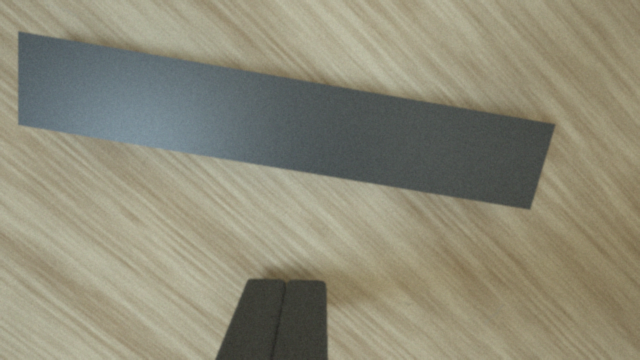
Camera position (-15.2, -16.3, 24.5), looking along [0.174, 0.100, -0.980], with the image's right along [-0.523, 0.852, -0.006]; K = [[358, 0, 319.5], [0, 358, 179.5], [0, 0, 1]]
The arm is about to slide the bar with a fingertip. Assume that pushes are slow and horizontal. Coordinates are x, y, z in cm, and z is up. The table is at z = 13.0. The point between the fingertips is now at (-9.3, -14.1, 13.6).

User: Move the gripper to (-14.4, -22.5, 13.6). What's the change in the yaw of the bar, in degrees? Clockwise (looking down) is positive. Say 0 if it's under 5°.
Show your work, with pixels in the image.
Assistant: The push goes from (286, 298) to (120, 13).
In the image, it goes mostly up.
The center of mass is at (287, 123).
The push's line passes left of the center of mass.
Pushing up, left of the center of mass, turns it clockwise.
Answer: 26
